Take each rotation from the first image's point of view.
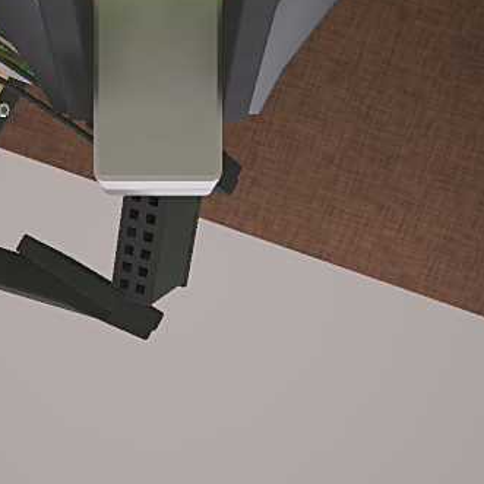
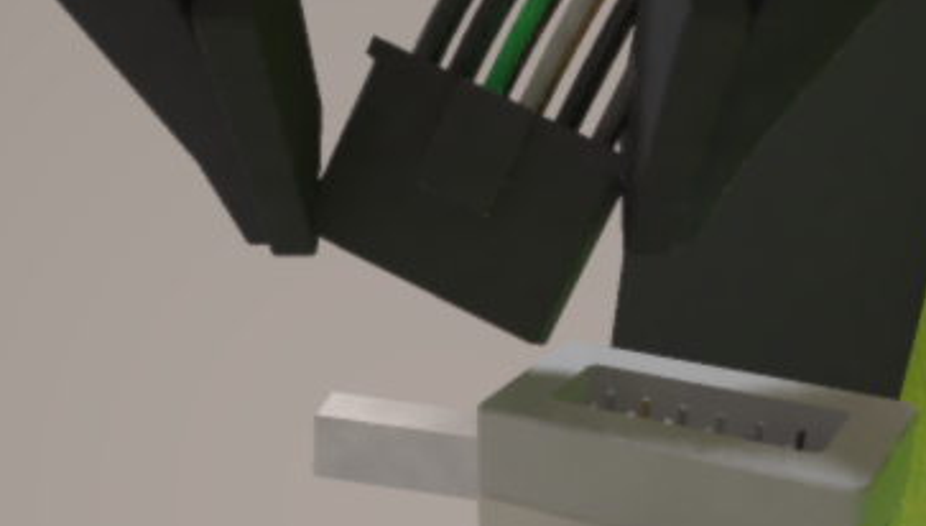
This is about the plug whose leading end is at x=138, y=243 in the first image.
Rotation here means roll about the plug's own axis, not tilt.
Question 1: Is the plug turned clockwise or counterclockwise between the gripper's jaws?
Counterclockwise

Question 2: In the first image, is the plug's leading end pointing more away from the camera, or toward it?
Toward

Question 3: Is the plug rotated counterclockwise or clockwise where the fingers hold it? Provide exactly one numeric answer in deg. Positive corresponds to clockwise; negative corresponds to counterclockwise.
-12
